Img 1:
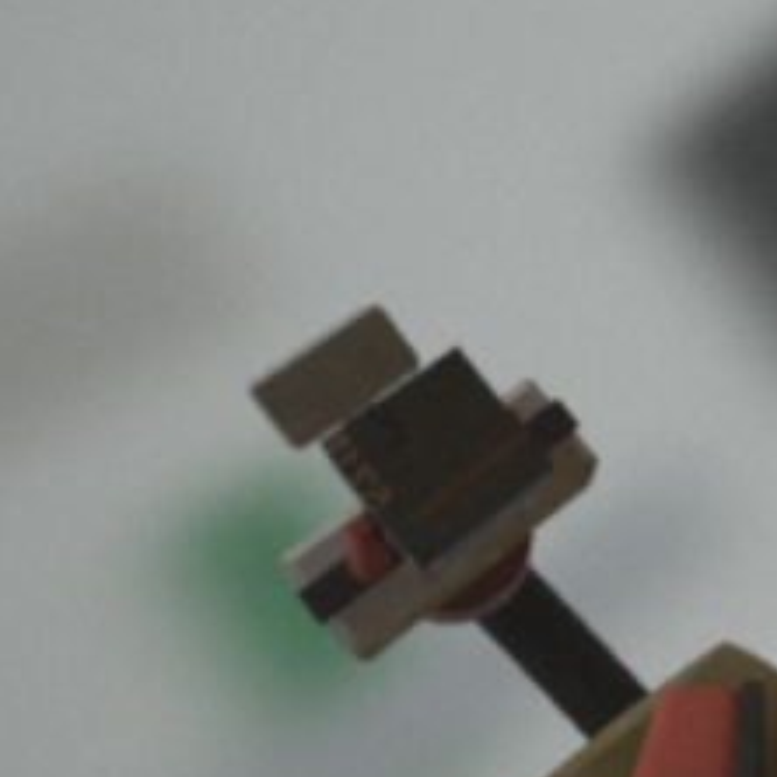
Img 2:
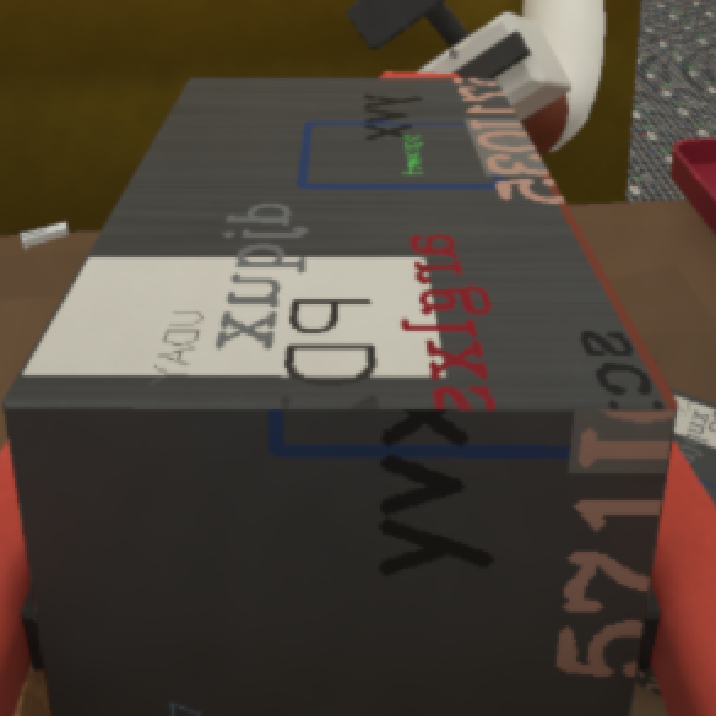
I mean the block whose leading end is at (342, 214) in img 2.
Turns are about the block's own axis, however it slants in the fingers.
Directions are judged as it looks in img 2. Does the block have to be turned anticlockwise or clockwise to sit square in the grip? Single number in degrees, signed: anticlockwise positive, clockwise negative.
0.0

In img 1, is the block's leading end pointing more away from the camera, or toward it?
toward

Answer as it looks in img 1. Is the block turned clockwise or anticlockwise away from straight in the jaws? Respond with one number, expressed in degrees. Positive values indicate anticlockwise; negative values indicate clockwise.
0.0
